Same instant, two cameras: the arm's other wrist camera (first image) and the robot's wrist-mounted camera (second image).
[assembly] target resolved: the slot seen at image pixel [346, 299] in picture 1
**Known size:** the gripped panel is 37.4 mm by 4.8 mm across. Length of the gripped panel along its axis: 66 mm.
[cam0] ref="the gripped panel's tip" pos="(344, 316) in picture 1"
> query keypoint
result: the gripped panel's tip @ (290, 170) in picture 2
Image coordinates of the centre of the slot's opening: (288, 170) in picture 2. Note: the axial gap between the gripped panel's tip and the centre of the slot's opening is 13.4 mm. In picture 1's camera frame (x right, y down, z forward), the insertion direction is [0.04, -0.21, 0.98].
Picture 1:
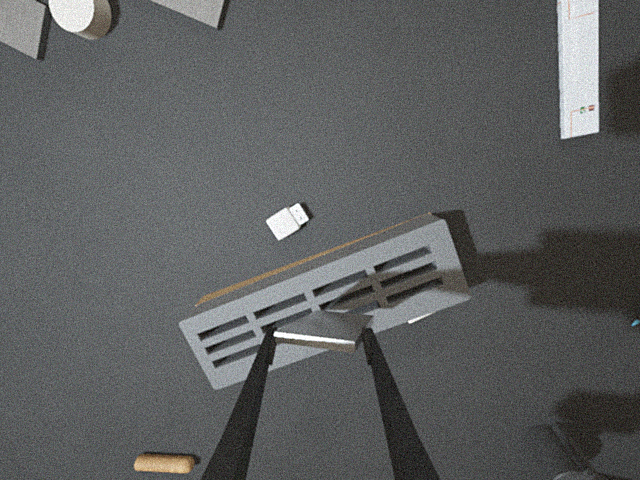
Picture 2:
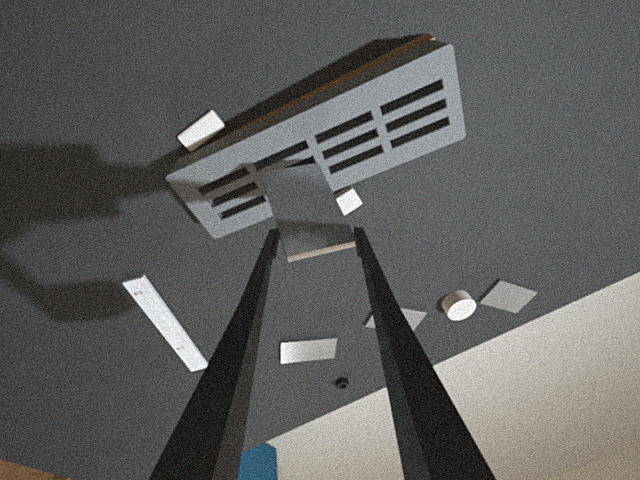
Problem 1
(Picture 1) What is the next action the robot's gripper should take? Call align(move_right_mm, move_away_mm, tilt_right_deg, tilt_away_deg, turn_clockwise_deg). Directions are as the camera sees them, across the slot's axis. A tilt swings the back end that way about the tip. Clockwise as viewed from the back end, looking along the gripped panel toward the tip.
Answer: align(2.3, -6.1, 13, 17, -23)
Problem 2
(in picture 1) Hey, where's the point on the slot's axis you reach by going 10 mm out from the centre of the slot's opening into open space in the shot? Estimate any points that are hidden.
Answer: (347, 305)
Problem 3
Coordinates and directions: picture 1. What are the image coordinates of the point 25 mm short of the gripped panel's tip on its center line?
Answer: (335, 323)
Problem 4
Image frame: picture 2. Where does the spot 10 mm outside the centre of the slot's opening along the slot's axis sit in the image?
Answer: (288, 177)
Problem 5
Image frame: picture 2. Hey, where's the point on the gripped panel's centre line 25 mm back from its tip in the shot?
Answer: (300, 197)
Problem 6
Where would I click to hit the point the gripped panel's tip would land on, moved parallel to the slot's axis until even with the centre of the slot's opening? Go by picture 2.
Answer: (290, 161)
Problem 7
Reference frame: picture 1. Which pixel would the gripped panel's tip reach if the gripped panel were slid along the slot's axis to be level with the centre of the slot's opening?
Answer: (343, 307)
